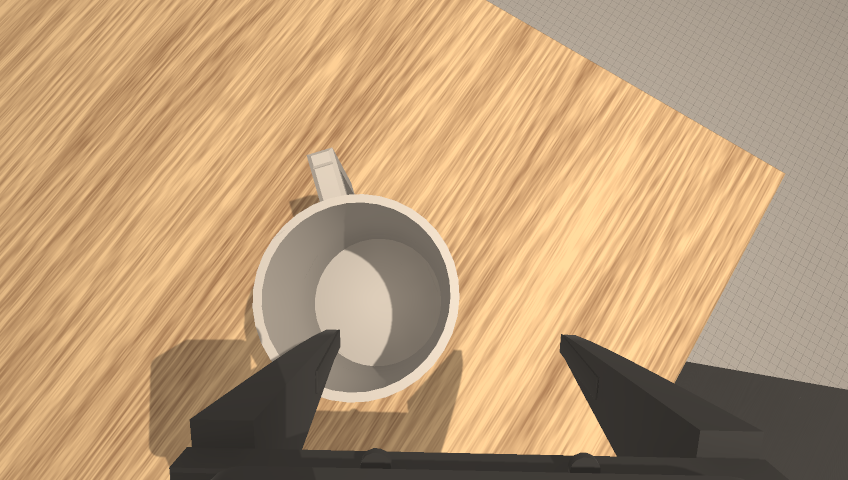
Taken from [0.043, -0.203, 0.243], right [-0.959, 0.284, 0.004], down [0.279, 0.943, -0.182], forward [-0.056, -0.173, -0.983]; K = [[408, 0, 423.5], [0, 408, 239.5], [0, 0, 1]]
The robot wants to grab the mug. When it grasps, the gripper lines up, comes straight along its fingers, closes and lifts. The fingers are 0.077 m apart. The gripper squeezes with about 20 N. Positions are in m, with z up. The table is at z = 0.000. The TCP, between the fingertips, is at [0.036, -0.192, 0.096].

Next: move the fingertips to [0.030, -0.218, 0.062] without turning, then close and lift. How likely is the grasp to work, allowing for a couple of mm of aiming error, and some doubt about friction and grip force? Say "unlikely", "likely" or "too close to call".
likely

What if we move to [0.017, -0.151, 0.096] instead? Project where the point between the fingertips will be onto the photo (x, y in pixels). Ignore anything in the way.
[541, 445]

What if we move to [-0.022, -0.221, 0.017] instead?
[524, 250]

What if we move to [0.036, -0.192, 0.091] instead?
[449, 339]

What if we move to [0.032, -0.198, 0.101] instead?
[458, 321]
